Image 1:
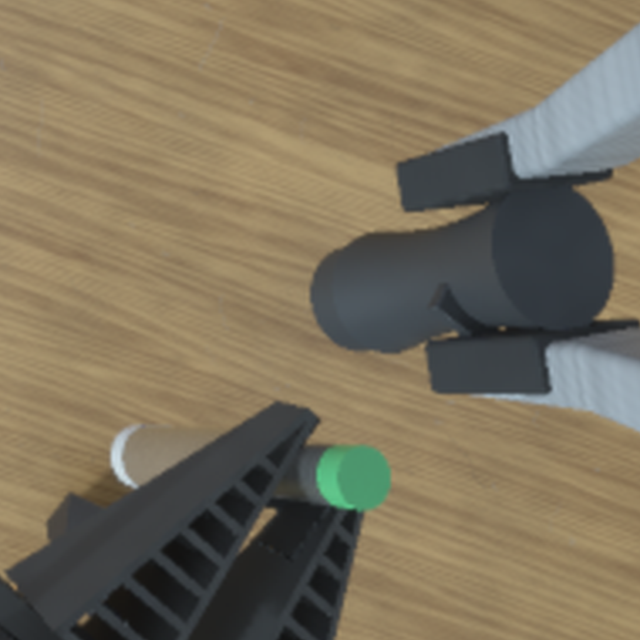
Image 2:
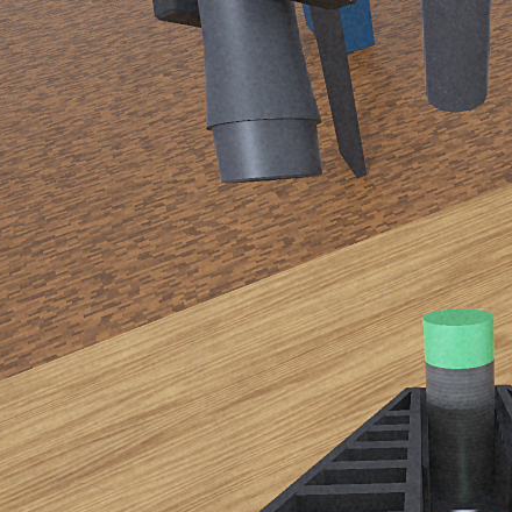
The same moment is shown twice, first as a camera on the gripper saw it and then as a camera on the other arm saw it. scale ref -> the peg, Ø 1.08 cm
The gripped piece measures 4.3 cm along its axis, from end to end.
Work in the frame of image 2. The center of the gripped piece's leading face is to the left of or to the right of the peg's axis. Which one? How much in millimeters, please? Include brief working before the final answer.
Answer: Leading end at (273, 179), peg at (458, 316)
Gap along the axis ≈ 21.3 mm
Pushed straight on, it lands at (287, 306)
Its miss has a component of 168.8 px left
Scale that way ≈ 6.12 px/mm
Offset = 168.8 / 6.12 = 27.6 mm
=> left, 27.6 mm

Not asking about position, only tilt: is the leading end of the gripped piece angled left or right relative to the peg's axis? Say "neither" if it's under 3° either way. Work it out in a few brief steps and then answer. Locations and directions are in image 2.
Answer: Leading end at (273, 179)
20 mm back along its center line: (253, 44)
If it were straight, that would be at (257, 43)
The difference has a component of 4.6 px left
At about 6.62 px/mm, that's 4.6 / 6.62 = 0.7 mm
Its rear end leans asin(0.7 / 20) = 2° that way, so its leading end points right
=> neither

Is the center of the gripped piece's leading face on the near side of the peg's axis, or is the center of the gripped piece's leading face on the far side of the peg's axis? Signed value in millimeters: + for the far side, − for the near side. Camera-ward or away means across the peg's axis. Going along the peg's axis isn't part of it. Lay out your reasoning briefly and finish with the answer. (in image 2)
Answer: Image 2: leading end at (273, 179), peg at (458, 316)
Image 1: leading end at (355, 298), peg at (364, 477)
Let g be the gap along the axis, d the offset away from image 2's camera, and s the offset to the right in image 2
s ≈ -27.6 mm
In image 2 it looks 23.3 mm out along the axis: 0.97 g + 0.24 d + 0.04 s = 23.3
In image 1 it looks -26.5 mm across the axis (down is positive): -0.89 d + 0.45 s = -26.5
Solving: g = 21.2 mm, d = 15.8 mm
=> 15.8

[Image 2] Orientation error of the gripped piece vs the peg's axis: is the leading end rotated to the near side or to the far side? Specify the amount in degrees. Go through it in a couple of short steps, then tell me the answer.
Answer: If it were straight, the gripped piece would be seen about 90° from end-on
It's seen about 91° from end-on
Its rear end leans 91 - 90 = 1° to the far side, so its leading end points to the near side
=> near side, 1°
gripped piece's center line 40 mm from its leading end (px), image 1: (535, 258)
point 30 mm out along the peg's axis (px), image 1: (481, 489)
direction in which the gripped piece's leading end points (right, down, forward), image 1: [-0.36, 0.20, 0.91]
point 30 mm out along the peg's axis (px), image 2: (453, 104)
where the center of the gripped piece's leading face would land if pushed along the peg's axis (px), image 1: (285, 309)

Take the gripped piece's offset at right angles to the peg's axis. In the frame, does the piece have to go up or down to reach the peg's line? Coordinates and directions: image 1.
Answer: It has to go down in the frame.

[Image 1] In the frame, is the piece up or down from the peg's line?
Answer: It's up from the line in the frame.

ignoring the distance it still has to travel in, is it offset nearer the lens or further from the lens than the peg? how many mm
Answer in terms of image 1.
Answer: nearer the lens, 13.9 mm

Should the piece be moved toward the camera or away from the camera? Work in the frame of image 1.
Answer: away from the camera
